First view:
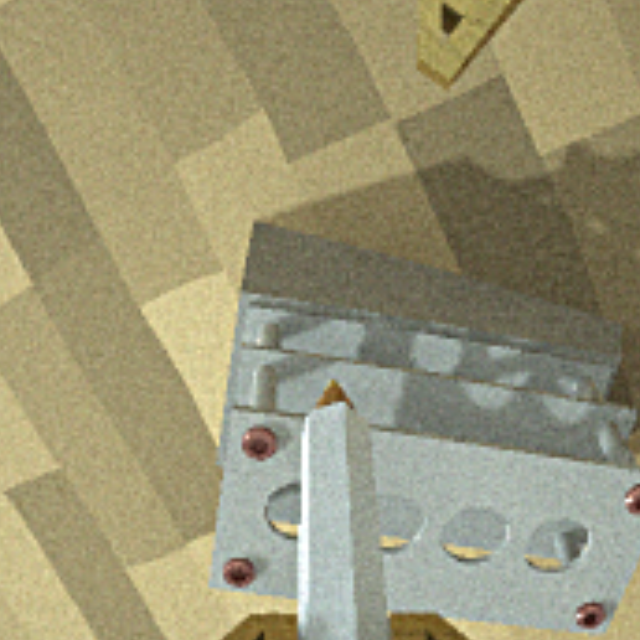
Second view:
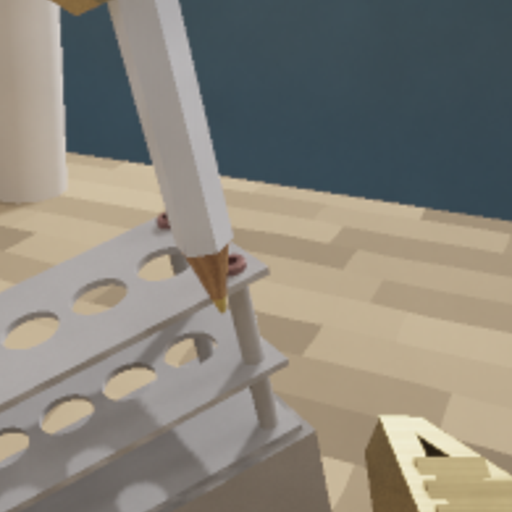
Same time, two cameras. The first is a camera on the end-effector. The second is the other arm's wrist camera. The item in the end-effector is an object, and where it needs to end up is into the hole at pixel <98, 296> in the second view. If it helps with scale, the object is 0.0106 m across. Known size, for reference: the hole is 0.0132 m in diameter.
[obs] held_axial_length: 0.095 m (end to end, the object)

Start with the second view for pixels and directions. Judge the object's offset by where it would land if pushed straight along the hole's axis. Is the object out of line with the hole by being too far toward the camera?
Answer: Yes

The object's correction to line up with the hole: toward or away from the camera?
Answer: Away

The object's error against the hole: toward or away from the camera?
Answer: Toward

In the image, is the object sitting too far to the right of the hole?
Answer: Yes

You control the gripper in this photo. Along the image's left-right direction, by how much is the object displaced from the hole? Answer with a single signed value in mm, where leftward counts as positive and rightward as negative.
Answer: -23.1 mm
